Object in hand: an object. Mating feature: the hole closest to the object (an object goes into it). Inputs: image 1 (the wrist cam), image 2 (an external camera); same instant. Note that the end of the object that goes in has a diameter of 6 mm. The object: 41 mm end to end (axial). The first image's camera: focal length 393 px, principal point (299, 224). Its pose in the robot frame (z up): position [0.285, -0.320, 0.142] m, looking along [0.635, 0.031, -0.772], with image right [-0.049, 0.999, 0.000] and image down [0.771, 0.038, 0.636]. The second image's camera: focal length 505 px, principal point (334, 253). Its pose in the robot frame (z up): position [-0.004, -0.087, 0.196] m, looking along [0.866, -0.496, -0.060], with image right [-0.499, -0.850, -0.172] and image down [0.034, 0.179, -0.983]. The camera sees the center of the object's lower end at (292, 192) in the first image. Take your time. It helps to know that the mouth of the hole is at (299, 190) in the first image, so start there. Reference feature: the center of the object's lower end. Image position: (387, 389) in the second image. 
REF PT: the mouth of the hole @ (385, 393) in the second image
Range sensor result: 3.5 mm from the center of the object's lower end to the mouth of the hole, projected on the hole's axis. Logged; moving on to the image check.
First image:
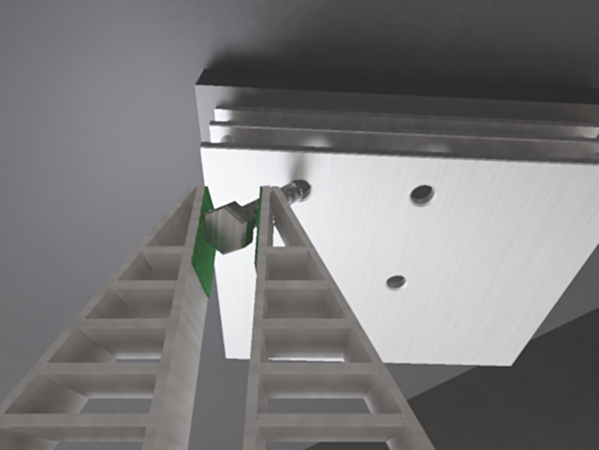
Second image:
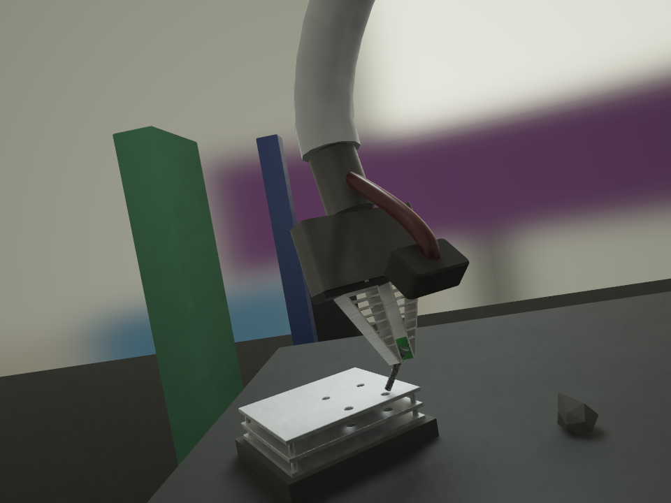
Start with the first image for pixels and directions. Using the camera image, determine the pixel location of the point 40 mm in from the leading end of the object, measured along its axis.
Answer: (224, 230)
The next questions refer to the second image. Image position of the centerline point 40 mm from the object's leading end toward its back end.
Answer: (403, 347)
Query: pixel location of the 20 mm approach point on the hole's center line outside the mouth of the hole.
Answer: (381, 371)
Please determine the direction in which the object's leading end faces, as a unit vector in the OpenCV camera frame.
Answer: [-0.32, 0.93, 0.20]
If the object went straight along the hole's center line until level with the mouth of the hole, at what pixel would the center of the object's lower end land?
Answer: (388, 393)
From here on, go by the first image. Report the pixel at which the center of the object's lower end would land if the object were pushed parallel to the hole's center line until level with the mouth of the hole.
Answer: (293, 185)
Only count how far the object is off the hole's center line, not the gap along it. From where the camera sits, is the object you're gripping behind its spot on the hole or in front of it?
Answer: In front
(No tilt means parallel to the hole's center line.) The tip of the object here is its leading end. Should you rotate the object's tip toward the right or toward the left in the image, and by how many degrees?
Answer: Toward the left, 19°
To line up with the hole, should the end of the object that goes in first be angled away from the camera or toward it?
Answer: toward
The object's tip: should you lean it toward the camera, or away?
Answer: toward
